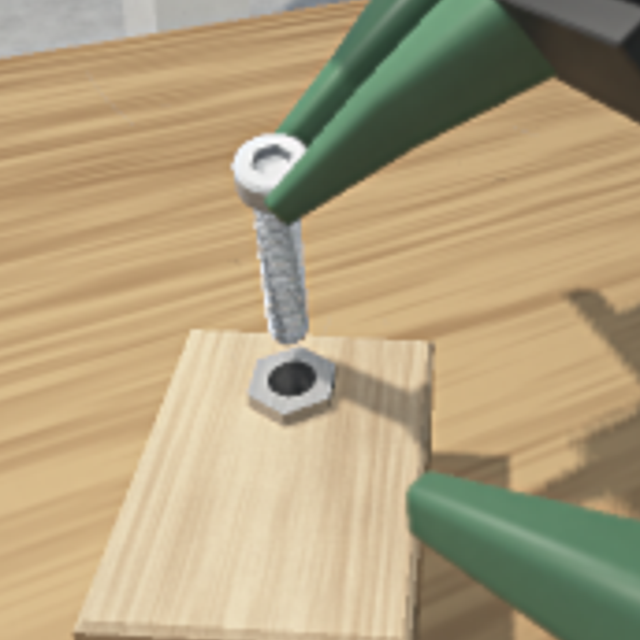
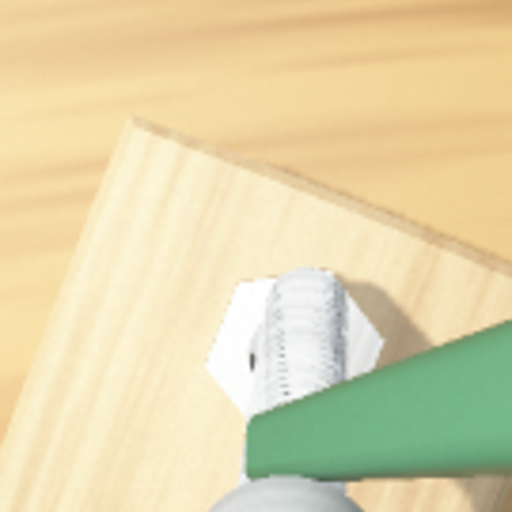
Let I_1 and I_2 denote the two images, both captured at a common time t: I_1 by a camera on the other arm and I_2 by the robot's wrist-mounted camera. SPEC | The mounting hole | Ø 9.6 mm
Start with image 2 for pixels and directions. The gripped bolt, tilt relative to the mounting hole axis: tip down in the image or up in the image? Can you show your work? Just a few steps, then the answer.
Tip at (306, 303)
30 mm back along its center line: (295, 440)
If it were straight, that would be at (328, 324)
The difference has a component of 118.0 px down in the image
At about 13.05 px/mm, that's 118.0 / 13.05 = 9.0 mm
Its tail end leans asin(9.0 / 30) = 17° that way, so its tip points up in the image
=> up

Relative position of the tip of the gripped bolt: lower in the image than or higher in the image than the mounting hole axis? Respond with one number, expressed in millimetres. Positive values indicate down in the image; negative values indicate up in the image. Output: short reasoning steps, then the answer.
Tip at (306, 303), mounting hole at (294, 353)
Gap along the axis ≈ 7.8 mm
Pushed straight in, it lands at (302, 299)
Its miss has a component of 54.0 px up in the image
Scale that way ≈ 9.72 px/mm
Offset = 54.0 / 9.72 = 5.6 mm
=> -5.6

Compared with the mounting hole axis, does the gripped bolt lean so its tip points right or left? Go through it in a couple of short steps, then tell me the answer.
Tip at (306, 303)
30 mm back along its center line: (295, 440)
If it were straight, that would be at (328, 324)
The difference has a component of 31.4 px left
At about 13.26 px/mm, that's 31.4 / 13.26 = 2.4 mm
Its tail end leans asin(2.4 / 30) = 5° that way, so its tip points right
=> right
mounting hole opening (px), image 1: (292, 378)
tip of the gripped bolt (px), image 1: (288, 328)
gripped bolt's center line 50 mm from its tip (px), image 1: (272, 173)
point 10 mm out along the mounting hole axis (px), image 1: (290, 339)
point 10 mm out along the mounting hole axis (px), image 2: (299, 363)
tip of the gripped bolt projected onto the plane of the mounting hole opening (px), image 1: (290, 358)
